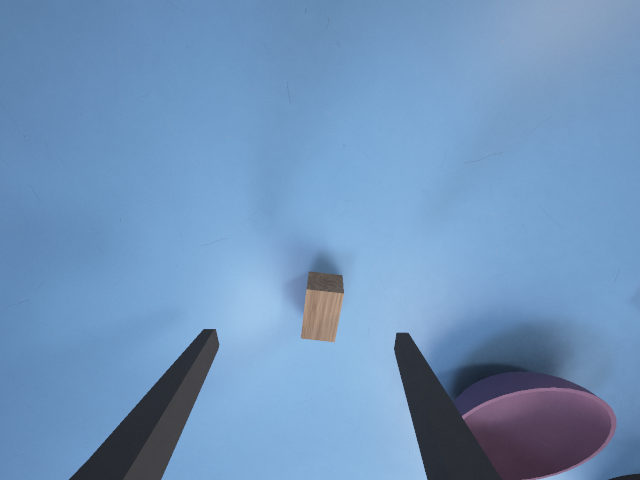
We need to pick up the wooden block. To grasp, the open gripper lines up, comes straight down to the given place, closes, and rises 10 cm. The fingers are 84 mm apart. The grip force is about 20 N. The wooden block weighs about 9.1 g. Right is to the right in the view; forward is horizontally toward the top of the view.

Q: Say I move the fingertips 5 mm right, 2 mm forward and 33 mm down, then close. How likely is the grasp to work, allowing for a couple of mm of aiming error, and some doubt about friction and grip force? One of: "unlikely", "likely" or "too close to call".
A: likely

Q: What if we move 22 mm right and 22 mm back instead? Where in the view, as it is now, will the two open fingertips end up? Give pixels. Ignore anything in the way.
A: [267, 369] and [434, 373]

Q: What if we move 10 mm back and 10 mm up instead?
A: [212, 369] and [397, 374]

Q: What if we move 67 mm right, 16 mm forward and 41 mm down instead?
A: [353, 265] and [498, 267]

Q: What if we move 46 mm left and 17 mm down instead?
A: [144, 311] and [300, 314]
